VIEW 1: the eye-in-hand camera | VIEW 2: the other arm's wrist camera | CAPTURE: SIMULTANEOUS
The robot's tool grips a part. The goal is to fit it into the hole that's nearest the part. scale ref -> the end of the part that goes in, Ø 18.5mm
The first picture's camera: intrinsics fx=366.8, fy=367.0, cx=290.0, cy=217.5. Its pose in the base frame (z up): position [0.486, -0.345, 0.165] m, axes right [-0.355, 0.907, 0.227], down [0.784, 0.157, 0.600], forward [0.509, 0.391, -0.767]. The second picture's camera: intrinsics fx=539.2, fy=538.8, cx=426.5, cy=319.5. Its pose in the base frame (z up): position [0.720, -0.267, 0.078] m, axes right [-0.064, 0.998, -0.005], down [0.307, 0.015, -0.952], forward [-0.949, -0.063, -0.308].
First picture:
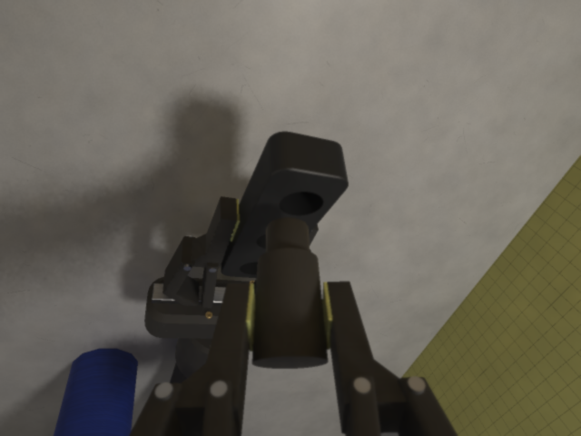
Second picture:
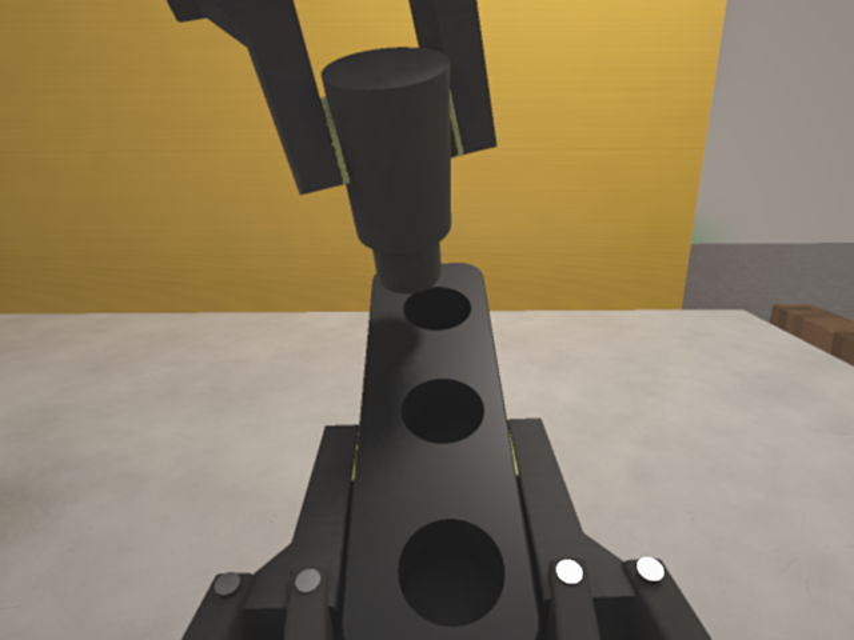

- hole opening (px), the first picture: [301, 204]
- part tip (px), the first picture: [287, 227]
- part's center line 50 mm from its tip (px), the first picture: [289, 346]
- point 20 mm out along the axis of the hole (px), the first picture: [305, 243]
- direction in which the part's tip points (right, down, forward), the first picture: [-0.02, -0.86, 0.50]
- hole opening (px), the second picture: [437, 307]
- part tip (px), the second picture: [409, 274]
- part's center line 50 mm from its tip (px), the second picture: [388, 94]
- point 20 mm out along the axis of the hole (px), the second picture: [435, 252]
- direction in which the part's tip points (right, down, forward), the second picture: [0.07, 0.74, 0.67]
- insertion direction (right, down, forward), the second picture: [0.03, 0.75, 0.66]
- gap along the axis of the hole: 13 mm
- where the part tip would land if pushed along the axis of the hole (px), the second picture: [411, 309]
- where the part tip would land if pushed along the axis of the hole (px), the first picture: [285, 202]
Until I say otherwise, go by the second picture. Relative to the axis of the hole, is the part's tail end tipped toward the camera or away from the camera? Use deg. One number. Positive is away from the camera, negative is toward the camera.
-1
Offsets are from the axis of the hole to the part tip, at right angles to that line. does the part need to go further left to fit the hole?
no
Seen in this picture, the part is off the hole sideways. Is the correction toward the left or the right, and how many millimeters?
Toward the right, 8 mm
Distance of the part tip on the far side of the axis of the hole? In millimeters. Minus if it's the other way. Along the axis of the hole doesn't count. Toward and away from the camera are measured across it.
0
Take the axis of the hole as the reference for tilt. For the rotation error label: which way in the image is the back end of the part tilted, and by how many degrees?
Left, 2°
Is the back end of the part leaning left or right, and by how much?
Left, 2°
